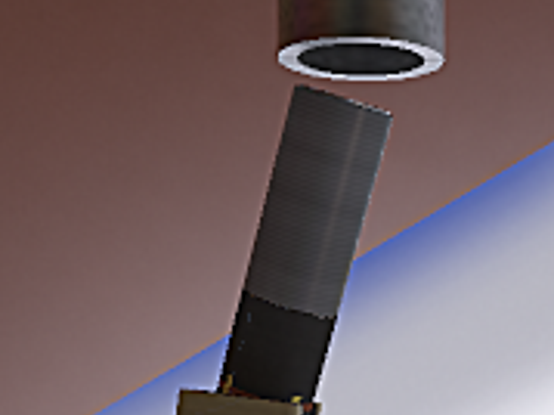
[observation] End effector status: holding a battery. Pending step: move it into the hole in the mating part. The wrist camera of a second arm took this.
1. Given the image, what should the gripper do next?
Swing the battery's tail end 16° right and 13° towards the camera, pivoting on its tip. Shift the battery 0.17 cm right. Then guide it straight in.
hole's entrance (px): [361, 60]
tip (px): [345, 97]
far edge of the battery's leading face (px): [348, 98]
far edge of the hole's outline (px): [360, 75]
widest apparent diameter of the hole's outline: 128 px
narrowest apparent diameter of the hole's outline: 33 px
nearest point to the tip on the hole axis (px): [361, 98]
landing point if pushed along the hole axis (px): [344, 60]
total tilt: 21°
